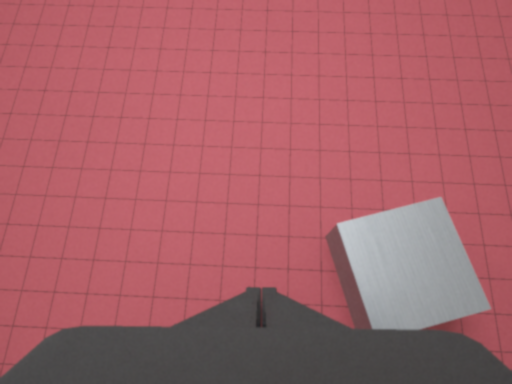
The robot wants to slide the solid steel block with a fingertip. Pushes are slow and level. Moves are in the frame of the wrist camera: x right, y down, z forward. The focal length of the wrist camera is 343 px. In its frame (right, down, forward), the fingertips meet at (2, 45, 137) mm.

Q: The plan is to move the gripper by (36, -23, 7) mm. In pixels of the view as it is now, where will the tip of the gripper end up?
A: (347, 244)

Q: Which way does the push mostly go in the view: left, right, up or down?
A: right

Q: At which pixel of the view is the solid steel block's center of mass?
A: (397, 268)

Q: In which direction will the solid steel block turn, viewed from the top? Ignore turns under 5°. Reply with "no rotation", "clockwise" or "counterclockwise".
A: clockwise

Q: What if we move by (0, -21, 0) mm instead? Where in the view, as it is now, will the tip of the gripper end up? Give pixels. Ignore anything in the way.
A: (261, 253)
